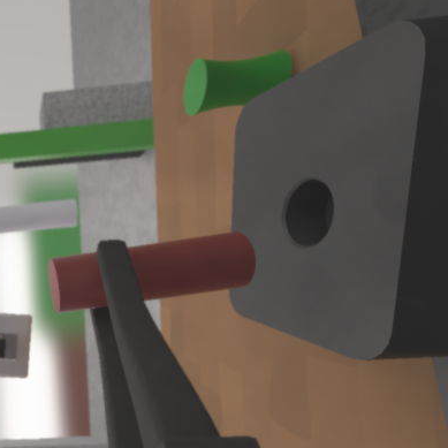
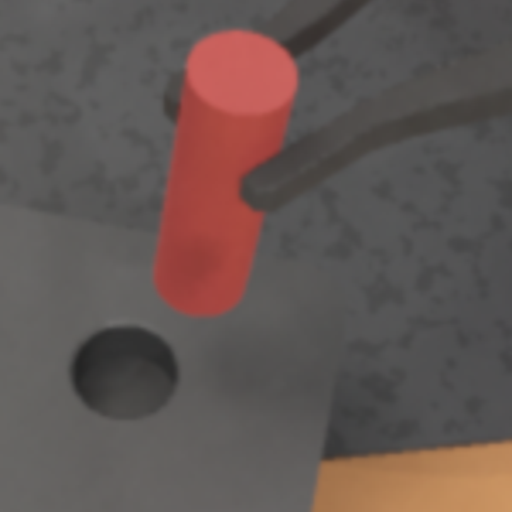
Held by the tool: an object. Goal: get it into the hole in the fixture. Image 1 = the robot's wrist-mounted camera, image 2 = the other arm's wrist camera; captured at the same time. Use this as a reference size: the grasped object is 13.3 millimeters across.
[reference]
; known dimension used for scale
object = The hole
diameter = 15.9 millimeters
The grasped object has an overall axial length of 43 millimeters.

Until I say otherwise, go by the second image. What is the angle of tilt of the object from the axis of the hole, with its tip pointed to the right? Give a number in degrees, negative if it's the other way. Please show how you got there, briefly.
Tip at (199, 277)
30 mm back along its center line: (227, 143)
If it were straight, that would be at (208, 153)
The difference has a component of 18.9 px to the right
At about 7.95 px/mm, that's 18.9 / 7.95 = 2.4 mm
Its back end leans asin(2.4 / 30) = 5° that way, so its tip points to the left
So: -5

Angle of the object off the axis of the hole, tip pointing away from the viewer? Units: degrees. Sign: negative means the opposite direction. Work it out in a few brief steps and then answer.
Tip at (199, 277)
30 mm back along its center line: (227, 143)
If it were straight, that would be at (208, 153)
The difference has a component of 11.5 px away from the viewer
At about 6.46 px/mm, that's 11.5 / 6.46 = 1.8 mm
Its back end leans asin(1.8 / 30) = 3° that way, so its tip points toward the viewer
So: -3

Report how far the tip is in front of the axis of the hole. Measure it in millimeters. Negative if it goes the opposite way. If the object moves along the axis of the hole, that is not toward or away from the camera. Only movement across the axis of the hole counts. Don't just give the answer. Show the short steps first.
The second image: tip at (199, 277), hole at (125, 368)
The first image: tip at (236, 259), hole at (305, 213)
Let g be the gap along the axis, d the offset away from the second image's camera, and s the offset to the right in the second image
s ≈ 10.4 mm
In the second image it looks 12.9 mm out along the axis: 0.46 g + 0.88 d - 0.04 s = 12.9
In the first image it looks 12.1 mm out along the axis: 0.82 g - 0.56 d - 0.1 s = 12.1
Solving: g = 19.4 mm, d = 5.0 mm
So: -5.0

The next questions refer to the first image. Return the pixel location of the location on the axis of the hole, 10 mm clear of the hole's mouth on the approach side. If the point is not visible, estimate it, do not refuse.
(262, 217)

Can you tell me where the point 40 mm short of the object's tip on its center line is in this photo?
(68, 283)

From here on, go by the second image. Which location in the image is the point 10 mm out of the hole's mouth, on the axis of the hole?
(125, 336)

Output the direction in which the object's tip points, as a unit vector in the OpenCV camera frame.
[-0.10, 0.56, 0.82]

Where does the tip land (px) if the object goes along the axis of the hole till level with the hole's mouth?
(194, 342)

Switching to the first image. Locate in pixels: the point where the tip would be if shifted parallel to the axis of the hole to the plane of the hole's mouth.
(324, 253)
